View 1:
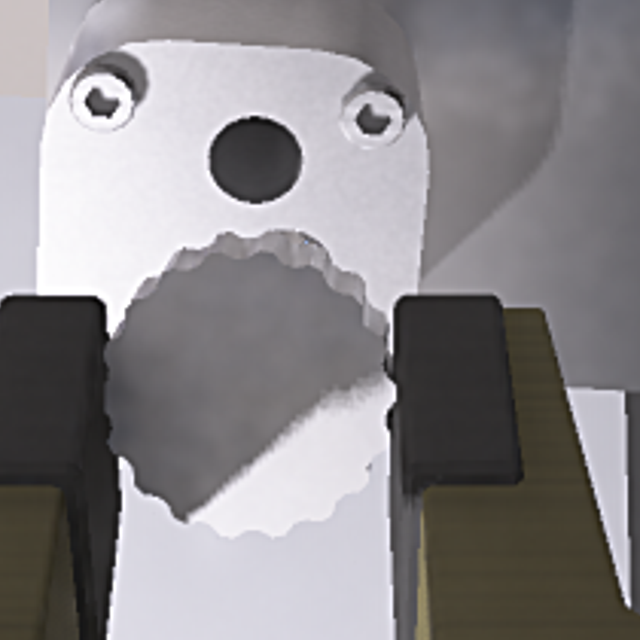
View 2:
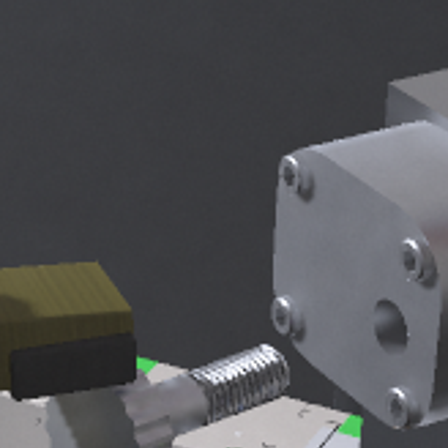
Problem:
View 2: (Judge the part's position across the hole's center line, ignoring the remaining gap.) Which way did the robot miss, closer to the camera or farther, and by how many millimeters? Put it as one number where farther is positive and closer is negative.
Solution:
+3.6 mm
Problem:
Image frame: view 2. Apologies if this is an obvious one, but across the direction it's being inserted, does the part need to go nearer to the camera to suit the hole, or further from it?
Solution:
nearer
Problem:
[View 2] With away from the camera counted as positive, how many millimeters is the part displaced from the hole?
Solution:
3.6 mm
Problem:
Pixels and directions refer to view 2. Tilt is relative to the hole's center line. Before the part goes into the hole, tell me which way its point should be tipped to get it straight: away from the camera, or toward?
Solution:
Toward
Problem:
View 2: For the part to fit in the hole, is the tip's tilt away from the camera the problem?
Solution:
Yes
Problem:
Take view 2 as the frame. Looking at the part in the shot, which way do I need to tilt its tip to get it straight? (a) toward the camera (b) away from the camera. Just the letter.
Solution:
a
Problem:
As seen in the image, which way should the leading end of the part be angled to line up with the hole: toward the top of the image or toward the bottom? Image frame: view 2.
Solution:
bottom
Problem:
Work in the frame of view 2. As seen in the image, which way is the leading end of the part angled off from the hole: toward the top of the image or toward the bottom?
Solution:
top
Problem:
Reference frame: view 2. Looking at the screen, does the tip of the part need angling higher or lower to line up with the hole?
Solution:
Lower
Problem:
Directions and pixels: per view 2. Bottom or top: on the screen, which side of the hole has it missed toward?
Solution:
bottom
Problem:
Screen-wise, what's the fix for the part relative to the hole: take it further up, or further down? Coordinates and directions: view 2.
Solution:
Take it further up on the screen.
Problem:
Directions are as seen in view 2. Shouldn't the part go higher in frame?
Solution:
Yes
